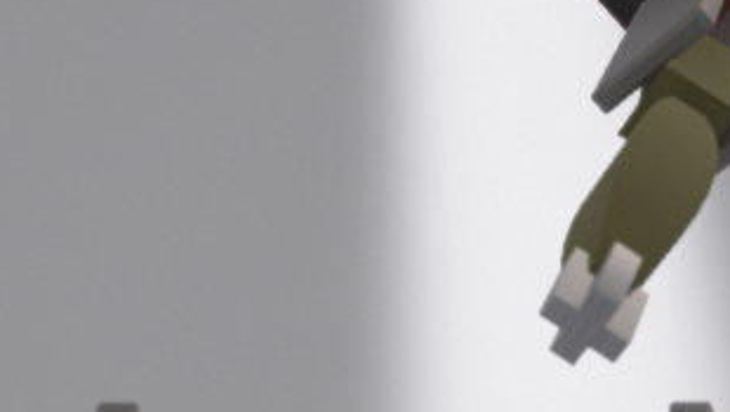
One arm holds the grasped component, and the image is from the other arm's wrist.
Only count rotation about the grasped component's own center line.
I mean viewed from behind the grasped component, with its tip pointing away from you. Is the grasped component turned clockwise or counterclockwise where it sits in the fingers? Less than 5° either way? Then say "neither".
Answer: Clockwise

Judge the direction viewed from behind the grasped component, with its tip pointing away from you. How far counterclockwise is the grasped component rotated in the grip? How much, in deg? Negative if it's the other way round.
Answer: -16

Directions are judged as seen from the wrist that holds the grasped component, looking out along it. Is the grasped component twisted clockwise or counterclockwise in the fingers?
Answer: Clockwise

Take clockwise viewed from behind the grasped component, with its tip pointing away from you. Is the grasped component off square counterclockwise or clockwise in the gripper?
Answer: Clockwise

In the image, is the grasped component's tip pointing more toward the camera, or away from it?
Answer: Toward
